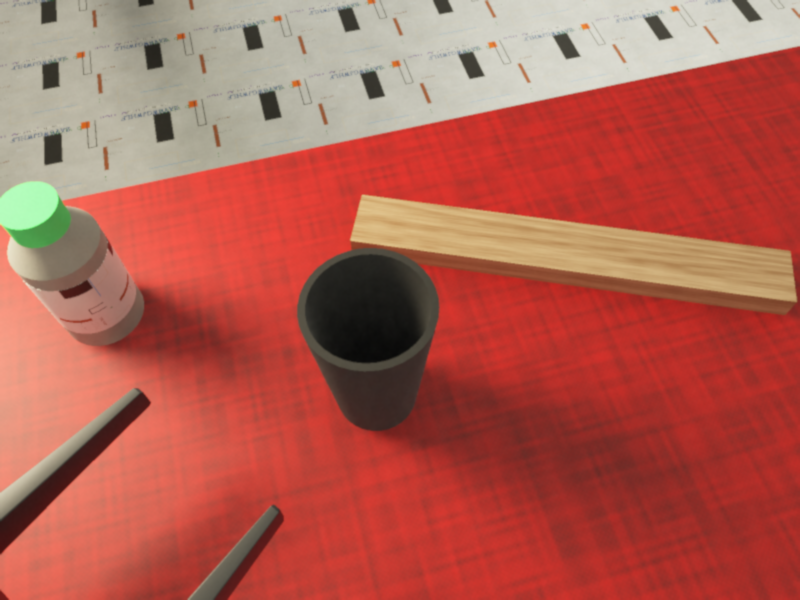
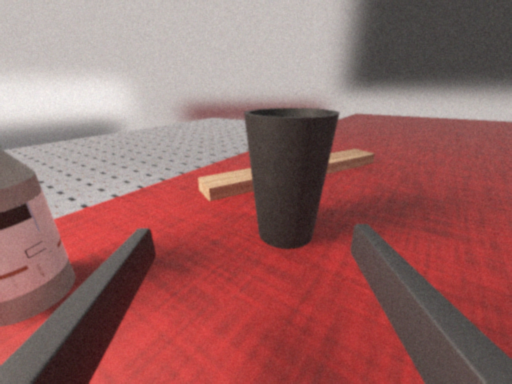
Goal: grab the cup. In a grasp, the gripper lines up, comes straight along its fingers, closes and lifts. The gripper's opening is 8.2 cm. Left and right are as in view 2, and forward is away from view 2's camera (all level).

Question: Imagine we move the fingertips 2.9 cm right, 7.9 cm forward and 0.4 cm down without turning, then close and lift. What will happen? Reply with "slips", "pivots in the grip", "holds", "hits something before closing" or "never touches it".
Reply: holds
